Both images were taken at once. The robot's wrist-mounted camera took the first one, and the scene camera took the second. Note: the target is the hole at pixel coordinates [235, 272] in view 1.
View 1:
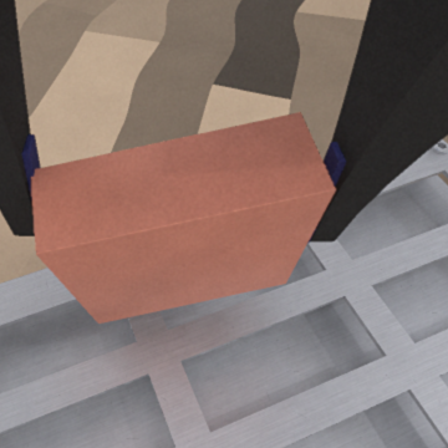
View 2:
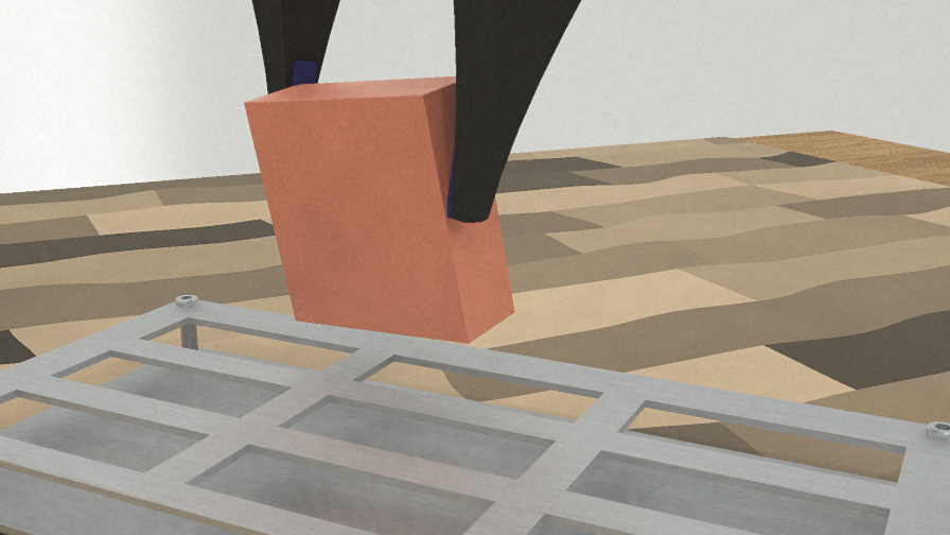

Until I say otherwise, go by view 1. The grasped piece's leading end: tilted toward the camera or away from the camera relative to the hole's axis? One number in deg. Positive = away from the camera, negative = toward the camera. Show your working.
Leading end at (185, 274)
50 mm back along its center line: (177, 199)
If it were straight, that would be at (193, 167)
The difference has a component of 31.6 px toward the camera
At about 3.56 px/mm, that's 31.6 / 3.56 = 8.9 mm
Its top leans asin(8.9 / 50) = 10° that way, so its leading end points away from the camera
Answer: 10
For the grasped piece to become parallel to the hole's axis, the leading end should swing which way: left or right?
left
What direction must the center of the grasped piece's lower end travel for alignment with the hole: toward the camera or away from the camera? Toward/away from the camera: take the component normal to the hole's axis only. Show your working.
View 1: leading end at (185, 274), hole at (235, 272)
View 2: leading end at (401, 317), hole at (476, 386)
Let g be the gap along the axis, d the offset away from view 1's camera, and s the offset to the right in view 1
s ≈ -16.0 mm
In view 1 it looks -4.9 mm out along the axis: 0.49 g + 0.87 d + 0.09 s = -4.9
In view 2 it looks 17.3 mm out along the axis: 0.93 g + 0.18 d - 0.32 s = 17.3
Solving: g = 15.6 mm, d = -12.7 mm
Answer: away
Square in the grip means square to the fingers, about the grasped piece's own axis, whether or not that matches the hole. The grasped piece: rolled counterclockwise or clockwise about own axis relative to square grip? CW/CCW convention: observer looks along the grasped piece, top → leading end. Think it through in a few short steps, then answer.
Across its leading end, its midline runs from (94, 293) to (275, 254)
Square in the fingers, that would run from (94, 276) to (279, 271)
So it's rolled about 11° counterclockwise
Answer: counterclockwise
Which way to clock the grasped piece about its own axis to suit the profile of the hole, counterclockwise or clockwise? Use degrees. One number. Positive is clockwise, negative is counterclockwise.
-11
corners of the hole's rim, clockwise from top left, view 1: (144, 274), (293, 222), (326, 269), (167, 330)
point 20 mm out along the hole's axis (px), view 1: (243, 241)
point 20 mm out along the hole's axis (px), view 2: (477, 310)
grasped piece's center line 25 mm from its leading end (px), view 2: (382, 223)
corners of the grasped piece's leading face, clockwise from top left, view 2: (295, 321), (344, 294), (514, 312), (468, 344)
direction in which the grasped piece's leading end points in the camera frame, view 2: [0.17, 0.93, 0.32]
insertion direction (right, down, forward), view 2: [-0.01, 0.96, 0.27]
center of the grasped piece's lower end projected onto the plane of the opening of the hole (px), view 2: (401, 375)
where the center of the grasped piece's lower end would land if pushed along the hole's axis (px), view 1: (183, 296)
